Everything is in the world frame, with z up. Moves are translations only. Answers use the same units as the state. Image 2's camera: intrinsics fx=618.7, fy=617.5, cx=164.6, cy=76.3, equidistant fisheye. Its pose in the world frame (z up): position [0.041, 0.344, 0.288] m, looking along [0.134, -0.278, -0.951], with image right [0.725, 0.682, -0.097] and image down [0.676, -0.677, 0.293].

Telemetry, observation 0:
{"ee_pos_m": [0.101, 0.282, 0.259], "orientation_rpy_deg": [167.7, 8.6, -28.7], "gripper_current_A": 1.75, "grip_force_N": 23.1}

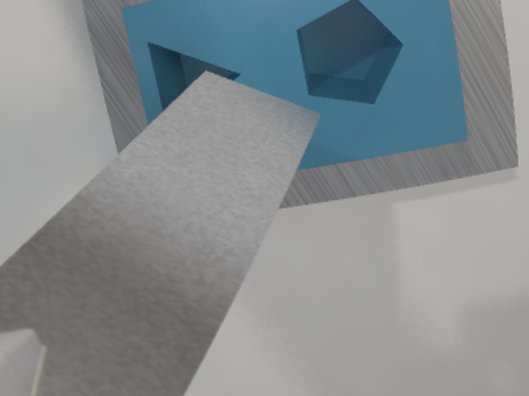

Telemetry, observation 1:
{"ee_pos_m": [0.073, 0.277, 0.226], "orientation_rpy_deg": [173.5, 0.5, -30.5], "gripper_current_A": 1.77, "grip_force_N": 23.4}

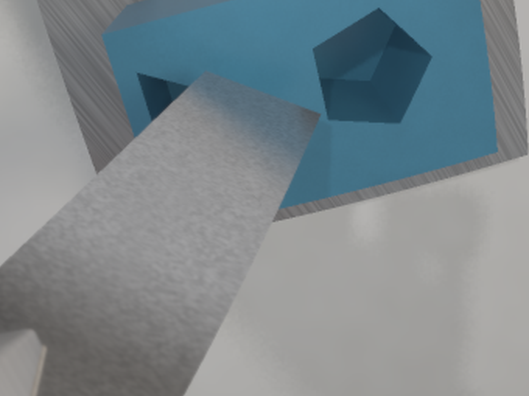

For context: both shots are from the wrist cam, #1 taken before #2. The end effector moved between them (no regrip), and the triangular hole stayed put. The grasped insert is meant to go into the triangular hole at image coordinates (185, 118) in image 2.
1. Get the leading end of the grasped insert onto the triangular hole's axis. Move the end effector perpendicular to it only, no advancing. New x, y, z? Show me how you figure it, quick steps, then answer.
Now at [0.073, 0.277, 0.226]
Move by [-0.011, -0.018, 0.000]
x: 0.073 - 0.011 = 0.062
y: 0.277 - 0.018 = 0.259
z: 0.226 + 0.000 = 0.226
=> [0.062, 0.259, 0.226]

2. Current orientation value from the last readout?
[173.5, 0.5, -30.5]
